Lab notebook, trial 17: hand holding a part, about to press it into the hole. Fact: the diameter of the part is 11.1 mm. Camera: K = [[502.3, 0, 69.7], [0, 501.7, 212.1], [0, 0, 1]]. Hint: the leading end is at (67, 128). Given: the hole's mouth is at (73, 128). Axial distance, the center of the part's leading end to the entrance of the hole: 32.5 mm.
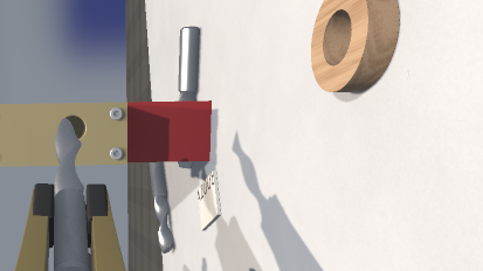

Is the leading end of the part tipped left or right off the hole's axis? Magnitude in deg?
left, 1°

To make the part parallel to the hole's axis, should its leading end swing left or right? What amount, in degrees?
right, 1°

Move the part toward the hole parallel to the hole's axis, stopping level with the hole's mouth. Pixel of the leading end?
(67, 128)

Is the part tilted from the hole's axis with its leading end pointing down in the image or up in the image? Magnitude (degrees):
up, 33°

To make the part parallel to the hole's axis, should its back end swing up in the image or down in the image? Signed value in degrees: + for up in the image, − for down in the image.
33

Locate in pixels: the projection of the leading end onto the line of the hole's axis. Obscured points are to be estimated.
(74, 128)

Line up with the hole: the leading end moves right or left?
right

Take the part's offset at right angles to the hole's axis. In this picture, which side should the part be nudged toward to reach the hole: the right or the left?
It should be nudged toward the right.

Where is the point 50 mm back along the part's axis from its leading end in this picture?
(69, 208)

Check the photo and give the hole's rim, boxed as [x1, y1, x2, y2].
[61, 115, 85, 140]

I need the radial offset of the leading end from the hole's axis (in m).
0.0030 m
